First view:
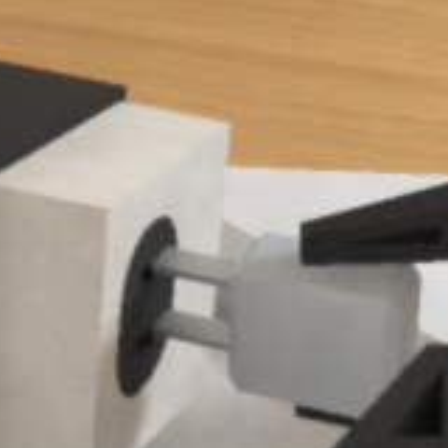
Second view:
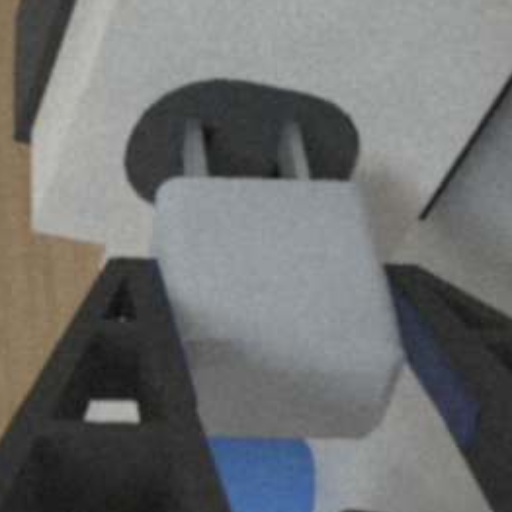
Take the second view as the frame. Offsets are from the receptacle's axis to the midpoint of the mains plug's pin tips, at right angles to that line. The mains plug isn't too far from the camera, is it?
No, it isn't.

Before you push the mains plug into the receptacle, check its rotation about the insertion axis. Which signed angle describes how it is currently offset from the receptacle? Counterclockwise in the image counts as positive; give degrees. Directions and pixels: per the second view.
+12°

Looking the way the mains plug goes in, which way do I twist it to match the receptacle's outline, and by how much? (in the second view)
Clockwise, 12°
